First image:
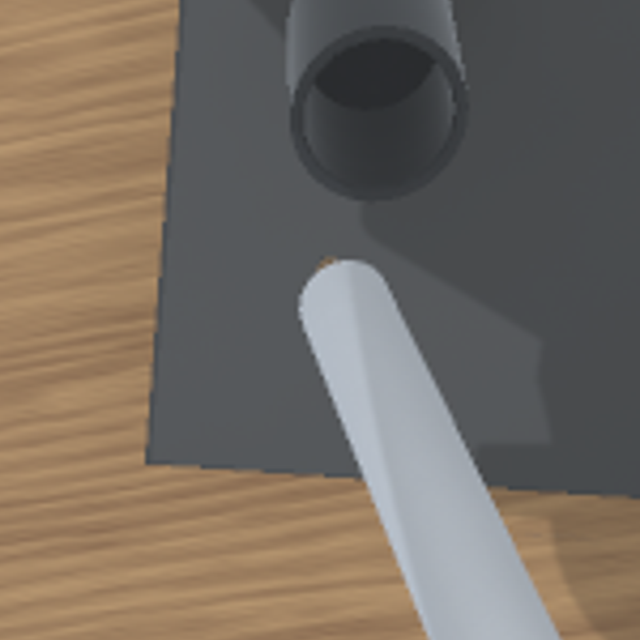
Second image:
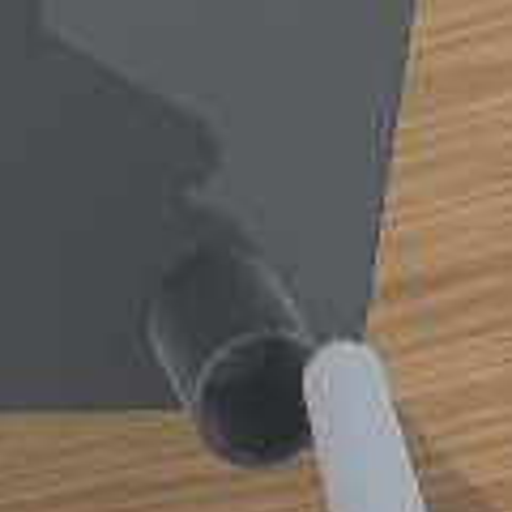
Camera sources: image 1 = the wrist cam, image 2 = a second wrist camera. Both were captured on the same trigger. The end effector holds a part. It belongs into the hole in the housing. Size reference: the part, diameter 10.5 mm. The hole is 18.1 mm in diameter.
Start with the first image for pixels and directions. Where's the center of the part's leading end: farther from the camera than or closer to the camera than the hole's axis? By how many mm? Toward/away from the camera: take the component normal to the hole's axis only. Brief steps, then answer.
The first image: leading end at [324, 259], hole at [378, 115]
The second image: leading end at [331, 338], hole at [263, 400]
Let g be the gap along the axis, d the offset away from the first image's camera, and s the offset to the right in the first image
s ≈ -7.8 mm
In the first image it looks 15.5 mm out along the axis: 0.33 g + 0.94 d + 0.04 s = 15.5
In the second image it looks -2.4 mm out along the axis: 0.45 g - 0.82 d - 0.34 s = -2.4
Solving: g = 11.8 mm, d = 12.7 mm
So: Farther, 12.7 mm

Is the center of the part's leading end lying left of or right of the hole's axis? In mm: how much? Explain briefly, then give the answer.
Leading end at [324, 259], hole at [378, 115]
Gap along the axis ≈ 11.8 mm
Pushed straight in, it lands at [322, 222]
Its miss has a component of 63.7 px left
Scale that way ≈ 8.2 px/mm
Offset = 63.7 / 8.2 = 7.8 mm
So: Left, 7.8 mm
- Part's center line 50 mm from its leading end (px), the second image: [375, 505]
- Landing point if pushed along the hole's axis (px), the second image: [310, 307]

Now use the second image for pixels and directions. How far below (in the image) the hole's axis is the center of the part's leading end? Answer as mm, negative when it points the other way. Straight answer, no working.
-13.7

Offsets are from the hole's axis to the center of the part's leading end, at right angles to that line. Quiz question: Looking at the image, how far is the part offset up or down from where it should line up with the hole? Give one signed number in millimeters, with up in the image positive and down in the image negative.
+13.7 mm

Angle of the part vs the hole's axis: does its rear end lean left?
Yes

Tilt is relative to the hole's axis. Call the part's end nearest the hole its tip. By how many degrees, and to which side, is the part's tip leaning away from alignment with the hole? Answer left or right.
8 degrees, right
